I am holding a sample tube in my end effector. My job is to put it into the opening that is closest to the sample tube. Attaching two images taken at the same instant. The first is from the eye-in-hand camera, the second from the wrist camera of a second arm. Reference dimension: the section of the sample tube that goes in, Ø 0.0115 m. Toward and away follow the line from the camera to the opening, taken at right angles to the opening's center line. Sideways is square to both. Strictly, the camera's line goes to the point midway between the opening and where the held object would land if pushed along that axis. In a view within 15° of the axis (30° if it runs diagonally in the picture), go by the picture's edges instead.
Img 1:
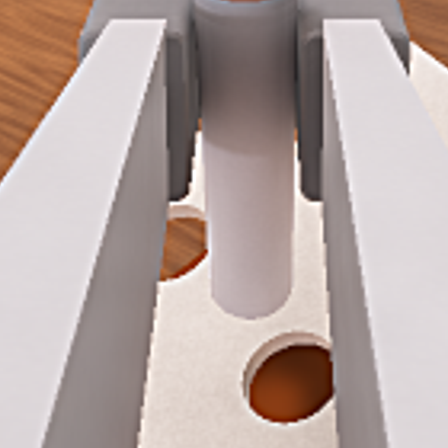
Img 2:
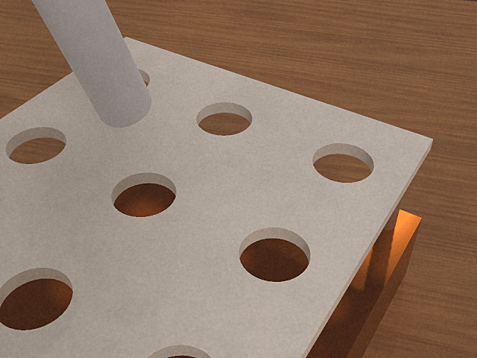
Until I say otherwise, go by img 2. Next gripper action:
Tilt the sample tube's tail end 16 deg right and 2 deg away from the camera, pivoting on its tip. Then push it straight in.
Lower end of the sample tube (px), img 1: (250, 287)
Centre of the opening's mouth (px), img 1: (291, 376)
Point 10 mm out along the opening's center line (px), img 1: (273, 341)
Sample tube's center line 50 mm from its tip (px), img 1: (246, 38)
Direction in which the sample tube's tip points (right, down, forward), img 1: [0.00, 0.69, 0.72]
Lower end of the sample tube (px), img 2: (127, 110)
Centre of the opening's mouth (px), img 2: (143, 193)
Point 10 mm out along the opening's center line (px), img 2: (139, 161)
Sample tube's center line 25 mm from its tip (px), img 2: (73, 9)
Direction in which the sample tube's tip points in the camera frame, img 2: [0.26, 0.65, 0.71]
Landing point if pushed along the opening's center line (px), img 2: (140, 194)
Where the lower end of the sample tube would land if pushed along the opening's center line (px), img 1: (296, 375)

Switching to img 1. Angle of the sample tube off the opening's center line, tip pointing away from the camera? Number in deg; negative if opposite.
7

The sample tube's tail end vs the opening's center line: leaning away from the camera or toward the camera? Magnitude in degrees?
Toward, 7 deg

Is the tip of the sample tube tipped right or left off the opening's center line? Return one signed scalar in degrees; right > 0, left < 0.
-14

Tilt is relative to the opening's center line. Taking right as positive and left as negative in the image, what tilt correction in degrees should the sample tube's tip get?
14°
